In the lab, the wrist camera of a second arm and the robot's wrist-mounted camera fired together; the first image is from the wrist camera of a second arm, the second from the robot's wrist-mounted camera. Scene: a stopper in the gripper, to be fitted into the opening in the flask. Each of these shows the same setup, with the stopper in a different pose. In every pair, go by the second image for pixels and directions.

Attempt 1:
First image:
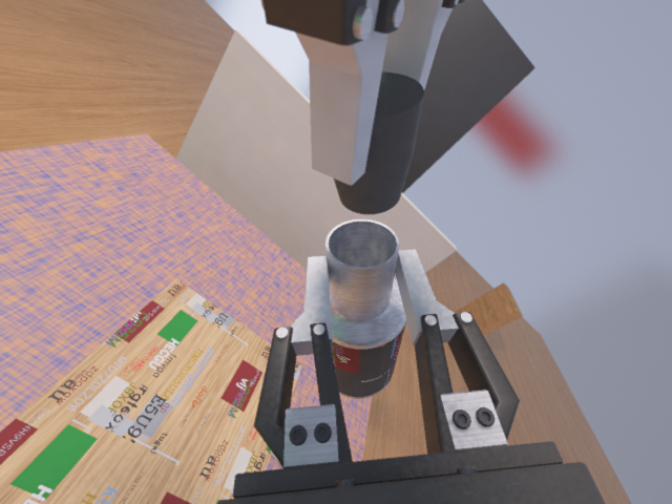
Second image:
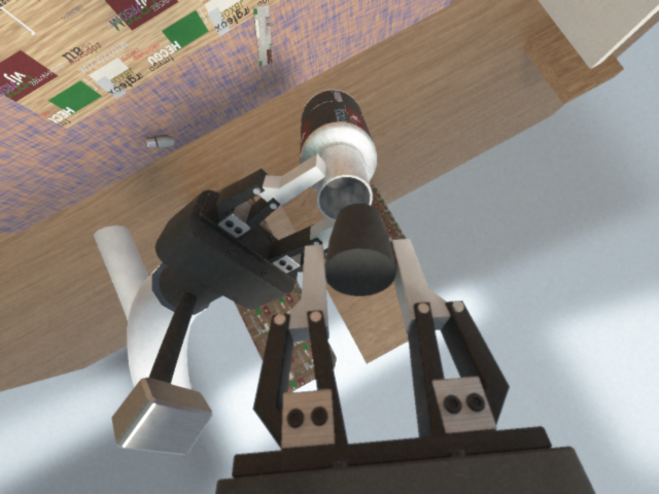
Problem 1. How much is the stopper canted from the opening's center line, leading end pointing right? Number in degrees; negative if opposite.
7
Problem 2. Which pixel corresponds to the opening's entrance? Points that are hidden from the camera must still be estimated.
[344, 200]
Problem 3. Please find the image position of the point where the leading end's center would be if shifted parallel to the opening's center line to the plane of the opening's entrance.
[353, 199]

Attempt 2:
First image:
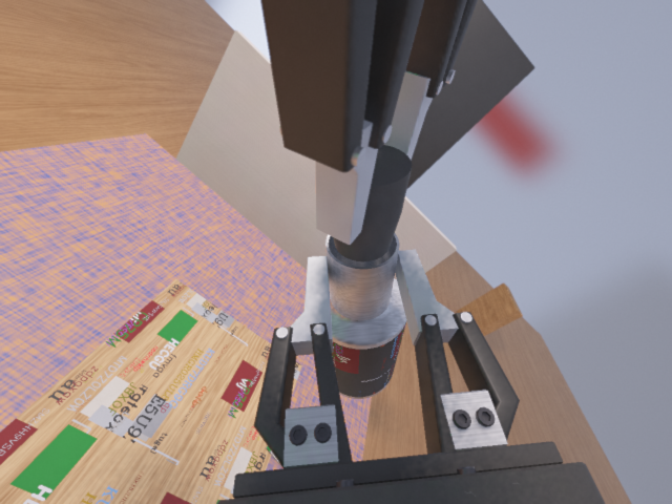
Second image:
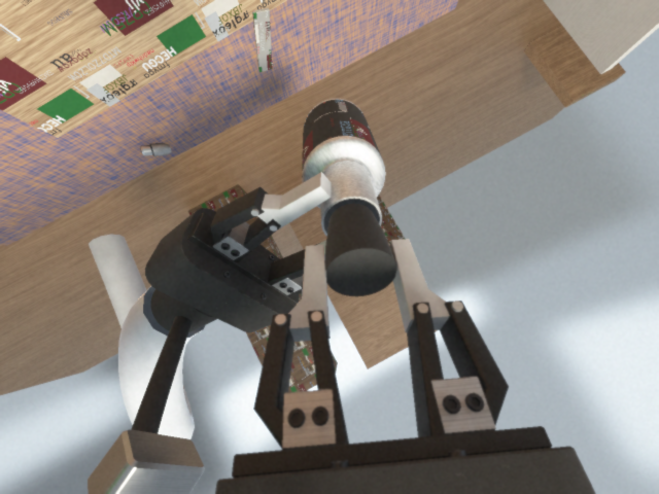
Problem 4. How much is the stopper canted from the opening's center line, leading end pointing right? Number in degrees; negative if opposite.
0
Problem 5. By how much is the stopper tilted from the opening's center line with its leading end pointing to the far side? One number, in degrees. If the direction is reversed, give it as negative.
0
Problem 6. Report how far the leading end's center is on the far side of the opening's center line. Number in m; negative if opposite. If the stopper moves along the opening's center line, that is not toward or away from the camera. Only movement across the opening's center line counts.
0.000
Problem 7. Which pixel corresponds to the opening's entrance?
[351, 222]
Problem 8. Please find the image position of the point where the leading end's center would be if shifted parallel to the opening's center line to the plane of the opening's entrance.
[351, 222]

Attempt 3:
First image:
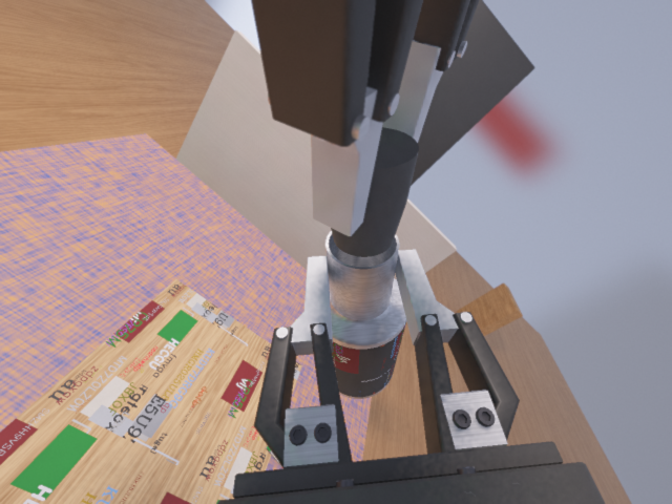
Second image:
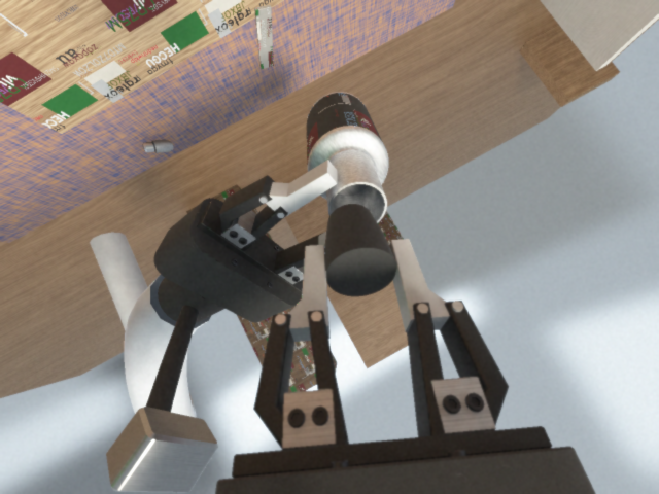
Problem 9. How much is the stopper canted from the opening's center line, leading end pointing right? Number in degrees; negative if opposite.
-1
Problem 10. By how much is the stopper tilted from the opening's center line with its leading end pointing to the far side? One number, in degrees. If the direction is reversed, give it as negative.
0
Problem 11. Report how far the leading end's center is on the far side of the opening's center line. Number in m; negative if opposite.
0.002
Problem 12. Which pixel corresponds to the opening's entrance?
[357, 208]
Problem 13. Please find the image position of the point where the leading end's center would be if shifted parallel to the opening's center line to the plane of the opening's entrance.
[348, 213]

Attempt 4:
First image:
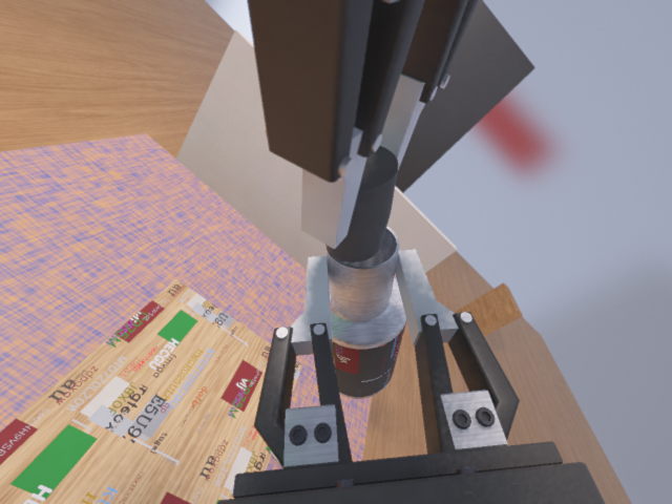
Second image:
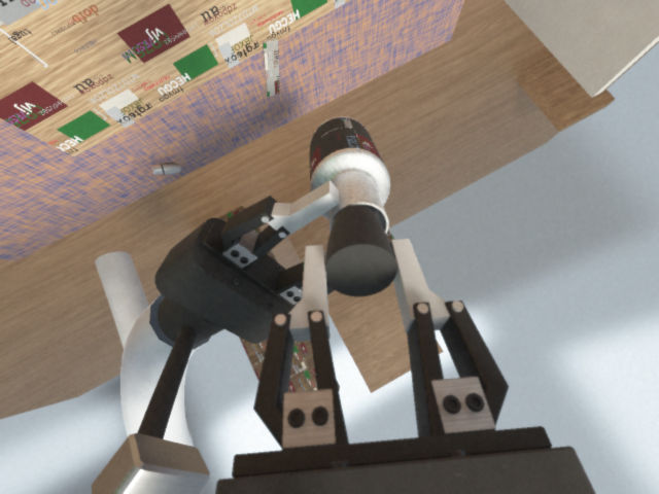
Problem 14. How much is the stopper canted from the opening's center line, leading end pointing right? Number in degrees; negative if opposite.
3
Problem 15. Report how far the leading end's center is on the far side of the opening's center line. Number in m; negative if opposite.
-0.004
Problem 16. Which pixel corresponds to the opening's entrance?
[359, 228]
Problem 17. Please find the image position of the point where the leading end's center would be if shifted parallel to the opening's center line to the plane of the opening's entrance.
[355, 224]

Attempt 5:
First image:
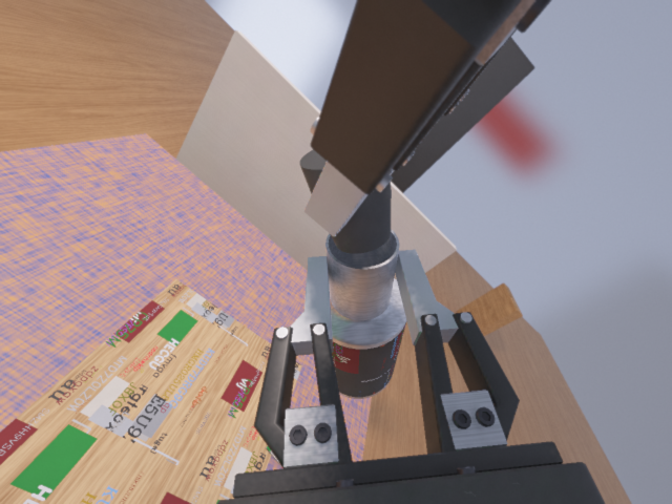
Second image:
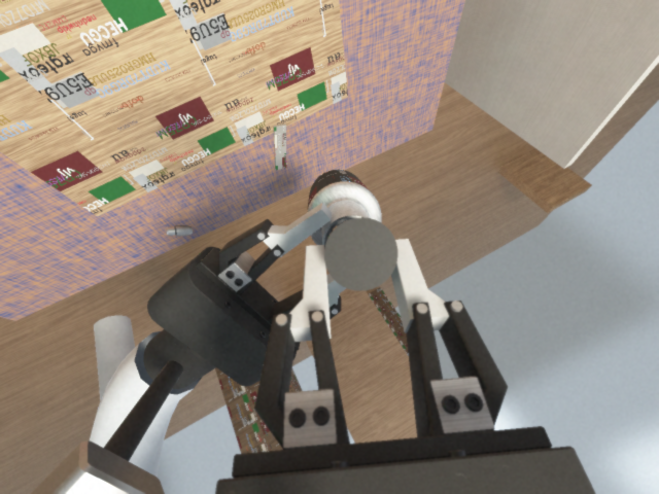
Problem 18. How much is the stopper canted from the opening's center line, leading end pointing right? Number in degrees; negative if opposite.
-4
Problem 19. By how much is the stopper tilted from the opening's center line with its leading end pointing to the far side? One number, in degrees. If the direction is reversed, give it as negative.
15
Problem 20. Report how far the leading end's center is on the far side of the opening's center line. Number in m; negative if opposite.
0.000
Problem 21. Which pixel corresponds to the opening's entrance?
[351, 243]
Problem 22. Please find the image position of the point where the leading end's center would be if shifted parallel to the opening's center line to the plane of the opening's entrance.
[351, 243]
